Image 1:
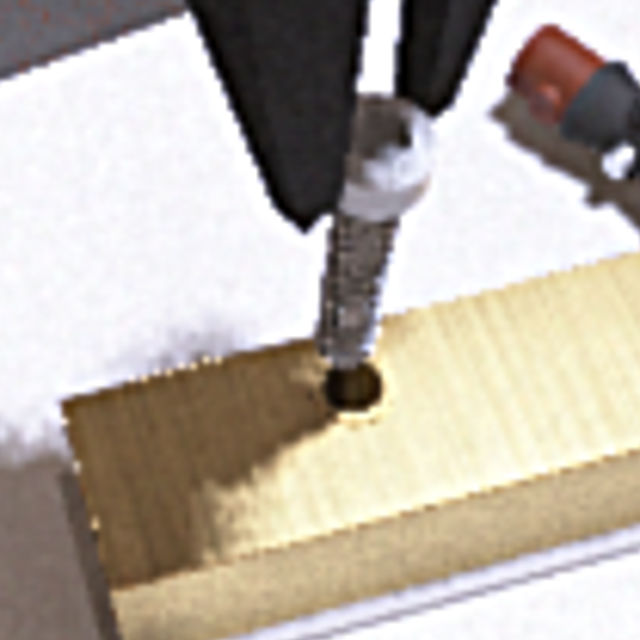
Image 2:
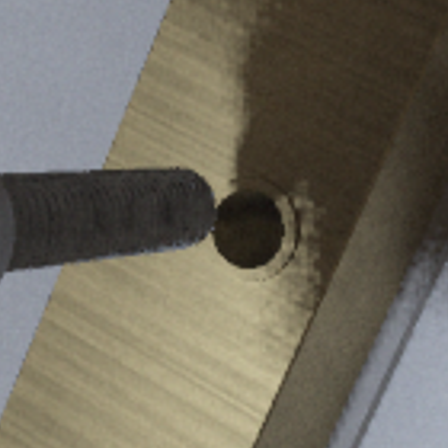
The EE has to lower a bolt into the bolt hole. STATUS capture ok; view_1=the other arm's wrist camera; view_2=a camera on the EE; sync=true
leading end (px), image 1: [344, 340]
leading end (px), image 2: [182, 208]
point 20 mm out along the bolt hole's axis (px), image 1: [359, 320]
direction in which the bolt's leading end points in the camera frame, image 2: [0.44, -0.05, 0.90]
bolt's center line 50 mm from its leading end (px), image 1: [378, 140]
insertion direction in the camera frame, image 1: [0.02, 0.44, 0.90]
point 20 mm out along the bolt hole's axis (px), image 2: [177, 236]
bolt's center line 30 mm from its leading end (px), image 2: [34, 220]
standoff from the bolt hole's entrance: 18 mm
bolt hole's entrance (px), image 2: [247, 229]
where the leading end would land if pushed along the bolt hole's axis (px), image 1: [339, 398]

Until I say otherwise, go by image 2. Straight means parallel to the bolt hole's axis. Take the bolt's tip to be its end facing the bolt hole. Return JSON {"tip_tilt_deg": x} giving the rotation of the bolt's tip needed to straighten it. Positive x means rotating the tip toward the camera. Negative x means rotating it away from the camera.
{"tip_tilt_deg": -3}

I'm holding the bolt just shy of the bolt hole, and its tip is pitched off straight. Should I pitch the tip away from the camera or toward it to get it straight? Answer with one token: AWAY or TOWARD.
AWAY
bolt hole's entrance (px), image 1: [353, 386]

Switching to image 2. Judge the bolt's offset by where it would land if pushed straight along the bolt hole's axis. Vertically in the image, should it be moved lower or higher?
Lower
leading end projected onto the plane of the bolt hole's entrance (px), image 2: [245, 204]
